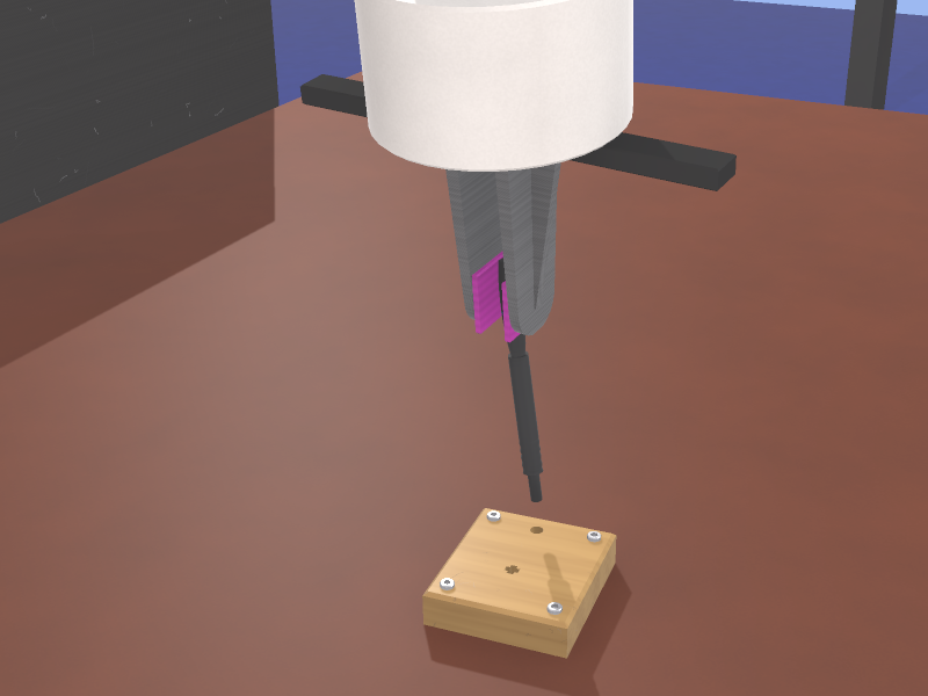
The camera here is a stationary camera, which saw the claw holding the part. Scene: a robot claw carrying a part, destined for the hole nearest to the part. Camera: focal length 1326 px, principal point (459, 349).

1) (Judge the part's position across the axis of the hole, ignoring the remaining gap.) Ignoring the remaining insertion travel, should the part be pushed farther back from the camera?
No.

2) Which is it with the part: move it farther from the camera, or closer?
Move it closer to the camera, 1 mm.

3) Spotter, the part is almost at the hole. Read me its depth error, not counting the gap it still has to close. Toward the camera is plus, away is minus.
-1 mm

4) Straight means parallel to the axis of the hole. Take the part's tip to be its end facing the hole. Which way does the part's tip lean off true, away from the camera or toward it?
Toward

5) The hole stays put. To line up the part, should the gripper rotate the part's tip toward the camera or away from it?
Rotate the tip 6° away from the camera.

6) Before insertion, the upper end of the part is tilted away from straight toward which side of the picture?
Left

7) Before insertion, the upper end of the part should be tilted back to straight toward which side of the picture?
Right

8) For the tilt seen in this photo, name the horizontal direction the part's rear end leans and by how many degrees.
Left, 7°
